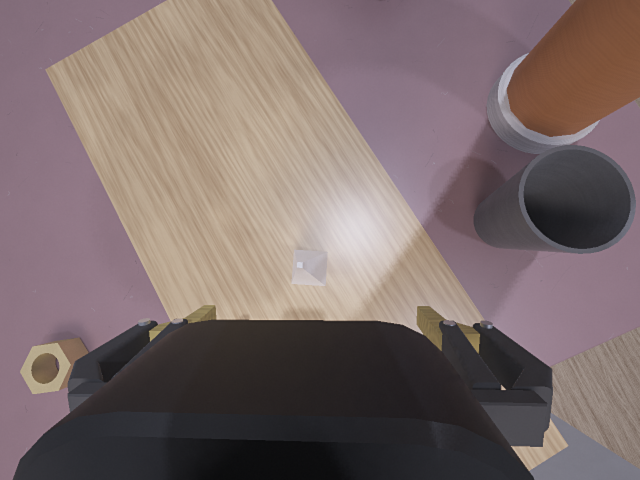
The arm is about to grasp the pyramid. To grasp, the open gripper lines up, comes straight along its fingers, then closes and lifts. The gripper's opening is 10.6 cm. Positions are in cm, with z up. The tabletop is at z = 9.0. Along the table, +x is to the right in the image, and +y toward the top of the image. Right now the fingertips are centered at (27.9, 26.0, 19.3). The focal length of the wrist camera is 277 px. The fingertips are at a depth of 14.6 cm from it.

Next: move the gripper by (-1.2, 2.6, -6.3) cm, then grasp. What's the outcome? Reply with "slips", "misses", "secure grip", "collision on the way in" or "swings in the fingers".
secure grip
